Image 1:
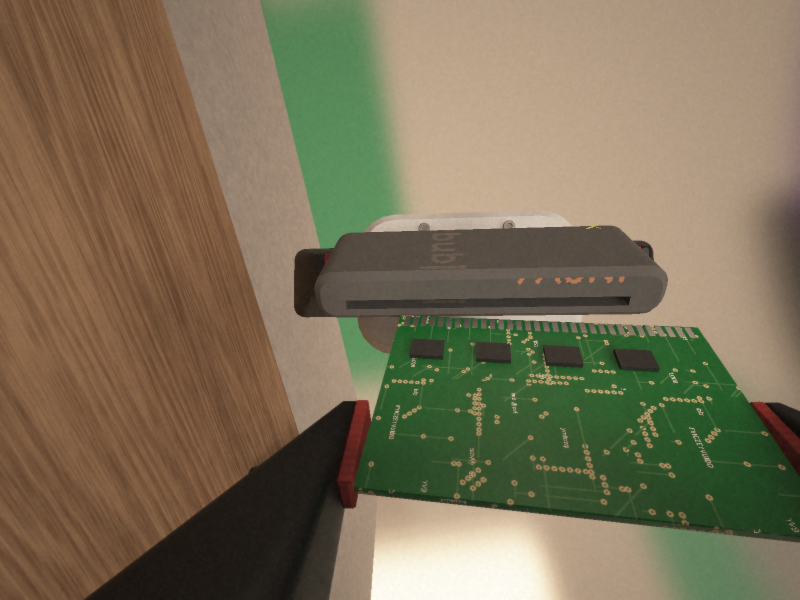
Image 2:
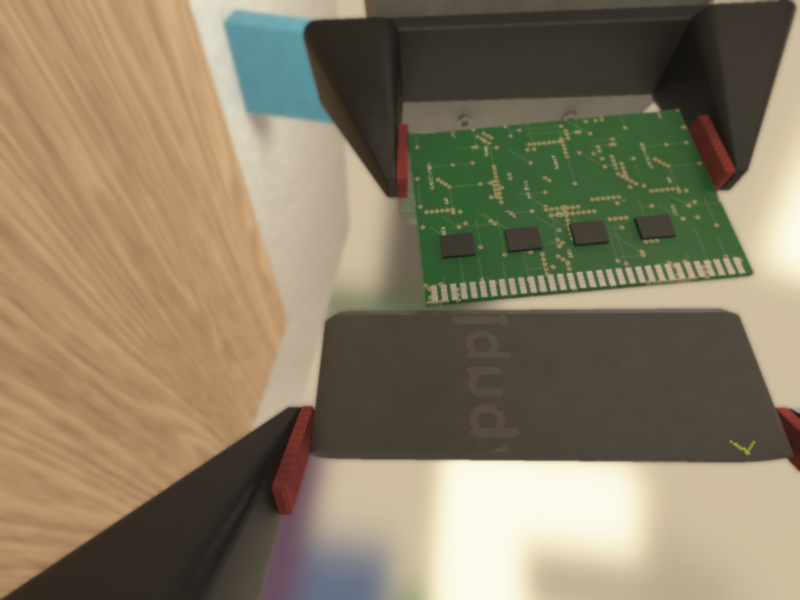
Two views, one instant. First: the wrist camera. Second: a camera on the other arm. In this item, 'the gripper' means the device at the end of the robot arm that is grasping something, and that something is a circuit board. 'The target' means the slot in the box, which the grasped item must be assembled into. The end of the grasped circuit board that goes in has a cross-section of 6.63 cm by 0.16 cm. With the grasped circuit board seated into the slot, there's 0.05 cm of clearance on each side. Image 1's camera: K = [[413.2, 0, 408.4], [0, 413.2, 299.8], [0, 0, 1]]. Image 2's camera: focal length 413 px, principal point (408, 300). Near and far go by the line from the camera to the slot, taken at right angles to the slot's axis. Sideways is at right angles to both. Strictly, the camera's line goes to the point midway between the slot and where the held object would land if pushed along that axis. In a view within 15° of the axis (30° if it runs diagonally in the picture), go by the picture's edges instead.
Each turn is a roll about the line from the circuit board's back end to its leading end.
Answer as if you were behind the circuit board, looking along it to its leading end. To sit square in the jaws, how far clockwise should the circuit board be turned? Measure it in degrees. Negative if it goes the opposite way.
0
